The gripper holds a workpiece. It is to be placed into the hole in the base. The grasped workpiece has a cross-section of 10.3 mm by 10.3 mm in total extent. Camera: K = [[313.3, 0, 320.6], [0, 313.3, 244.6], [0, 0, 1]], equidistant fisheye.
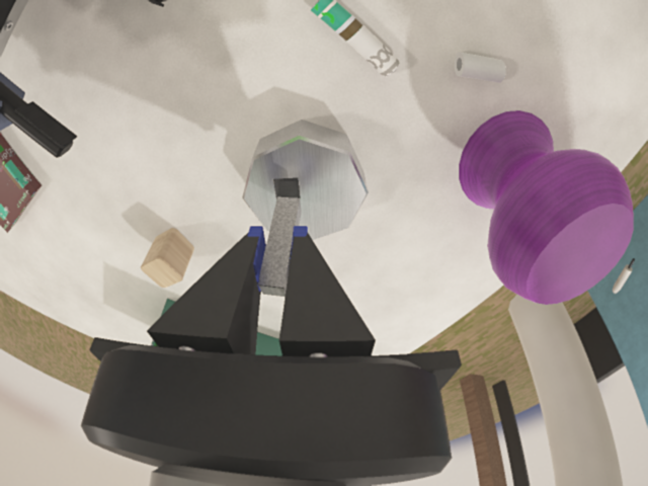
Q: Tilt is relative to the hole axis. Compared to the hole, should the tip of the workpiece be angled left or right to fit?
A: Left.
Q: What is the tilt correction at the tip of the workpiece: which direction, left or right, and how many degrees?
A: Left, 3°
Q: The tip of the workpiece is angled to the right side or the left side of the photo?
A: It is angled to the right side.
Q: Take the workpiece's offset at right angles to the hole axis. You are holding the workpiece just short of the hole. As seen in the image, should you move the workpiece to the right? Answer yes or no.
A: No
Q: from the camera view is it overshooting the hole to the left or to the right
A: to the right
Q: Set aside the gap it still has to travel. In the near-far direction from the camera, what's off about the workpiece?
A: It's too far from the camera.
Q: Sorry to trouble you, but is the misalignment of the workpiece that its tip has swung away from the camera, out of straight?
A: No
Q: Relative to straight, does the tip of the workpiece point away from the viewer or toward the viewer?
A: toward
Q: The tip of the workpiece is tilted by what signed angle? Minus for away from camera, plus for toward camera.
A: +19°
